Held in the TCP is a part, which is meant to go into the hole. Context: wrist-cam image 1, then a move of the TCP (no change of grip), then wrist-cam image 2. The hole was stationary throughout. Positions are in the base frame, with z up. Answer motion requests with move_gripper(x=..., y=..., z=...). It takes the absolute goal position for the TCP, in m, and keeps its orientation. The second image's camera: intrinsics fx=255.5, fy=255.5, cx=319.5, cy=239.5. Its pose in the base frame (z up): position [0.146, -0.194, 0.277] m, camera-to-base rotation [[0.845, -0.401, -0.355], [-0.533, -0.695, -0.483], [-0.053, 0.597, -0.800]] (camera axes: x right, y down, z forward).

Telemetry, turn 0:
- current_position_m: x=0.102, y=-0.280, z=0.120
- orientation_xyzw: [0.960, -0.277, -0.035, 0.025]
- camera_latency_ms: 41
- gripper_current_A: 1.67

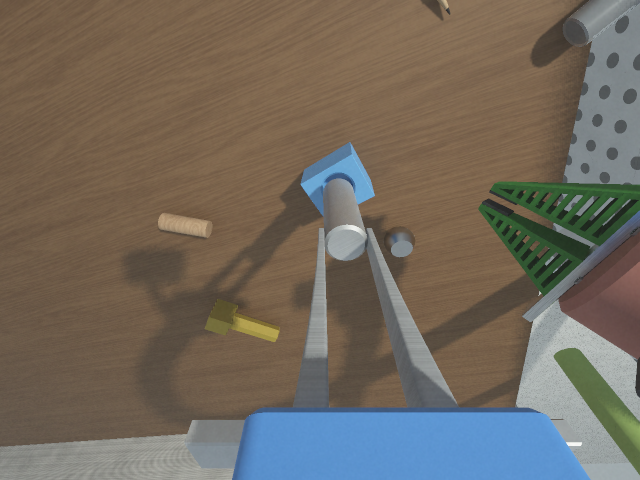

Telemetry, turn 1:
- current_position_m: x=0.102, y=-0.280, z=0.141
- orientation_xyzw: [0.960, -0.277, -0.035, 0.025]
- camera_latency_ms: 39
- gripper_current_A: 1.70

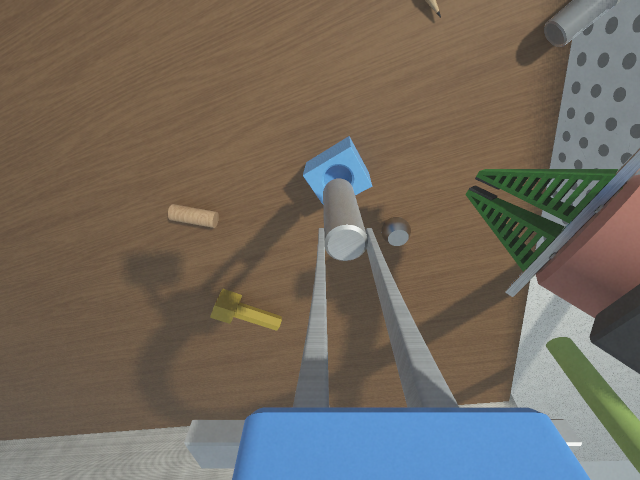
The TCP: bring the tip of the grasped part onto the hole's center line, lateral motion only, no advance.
move_gripper(x=0.101, y=-0.282, z=0.141)
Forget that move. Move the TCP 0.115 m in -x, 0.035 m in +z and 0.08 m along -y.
move_gripper(x=-0.013, y=-0.360, z=0.176)
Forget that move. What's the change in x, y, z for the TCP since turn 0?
x=0.000, y=0.000, z=0.021
